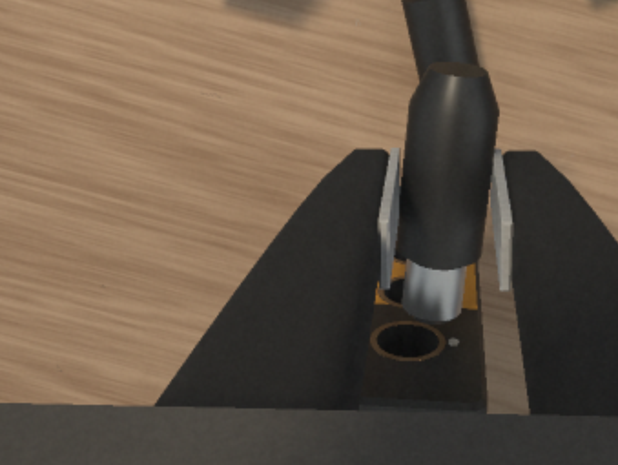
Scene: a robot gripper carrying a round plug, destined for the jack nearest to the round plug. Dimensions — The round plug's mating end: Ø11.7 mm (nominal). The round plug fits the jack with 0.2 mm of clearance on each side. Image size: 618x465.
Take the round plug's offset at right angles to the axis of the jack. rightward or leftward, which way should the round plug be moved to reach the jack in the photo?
leftward

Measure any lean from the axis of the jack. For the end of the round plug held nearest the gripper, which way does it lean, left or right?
right

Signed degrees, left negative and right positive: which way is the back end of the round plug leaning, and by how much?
+3°

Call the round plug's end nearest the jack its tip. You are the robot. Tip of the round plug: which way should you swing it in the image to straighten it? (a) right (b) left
a

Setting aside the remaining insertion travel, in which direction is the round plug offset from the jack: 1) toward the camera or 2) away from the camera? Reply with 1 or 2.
2

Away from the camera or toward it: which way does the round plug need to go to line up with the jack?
toward

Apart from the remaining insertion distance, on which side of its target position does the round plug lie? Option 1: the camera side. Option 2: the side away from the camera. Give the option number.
2
